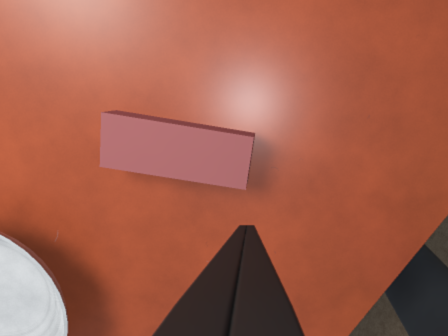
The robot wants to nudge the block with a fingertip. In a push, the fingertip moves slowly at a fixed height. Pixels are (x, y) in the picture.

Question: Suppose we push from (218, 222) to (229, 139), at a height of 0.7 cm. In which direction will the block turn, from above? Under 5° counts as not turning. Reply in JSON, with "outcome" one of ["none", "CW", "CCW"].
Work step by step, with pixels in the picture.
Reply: In the picture, it goes mostly up.
The center of mass is at (180, 149).
The push's line passes right of the center of mass.
Pushing up, right of the center of mass, turns it counterclockwise.
Answer: {"outcome": "CCW"}
